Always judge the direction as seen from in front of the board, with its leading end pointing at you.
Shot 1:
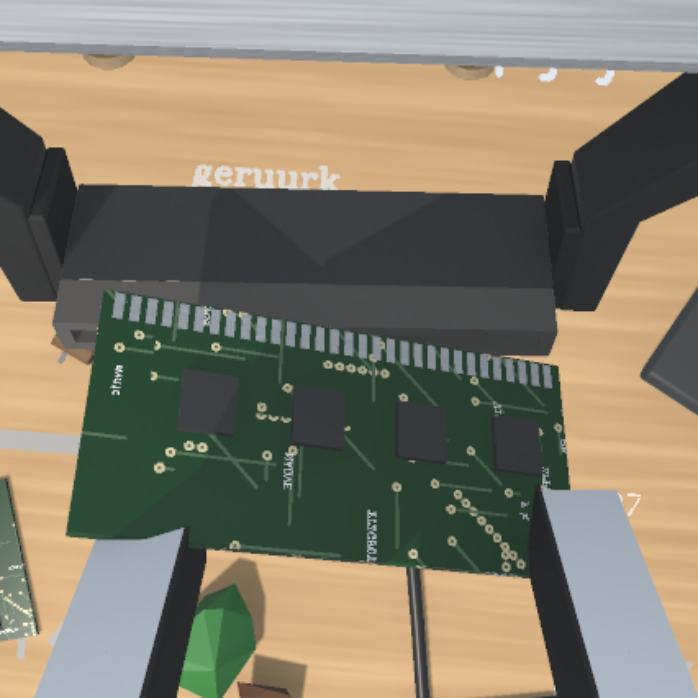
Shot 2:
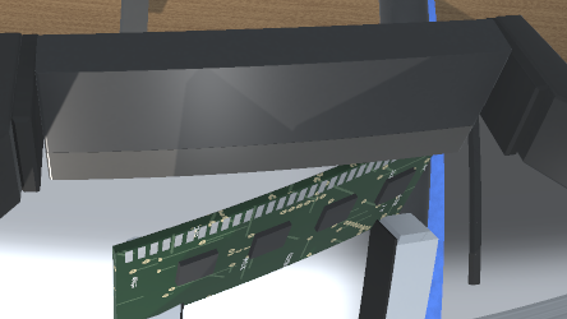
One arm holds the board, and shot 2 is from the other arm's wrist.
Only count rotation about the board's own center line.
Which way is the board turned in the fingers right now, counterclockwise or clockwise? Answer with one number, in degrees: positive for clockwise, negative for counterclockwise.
-17.7
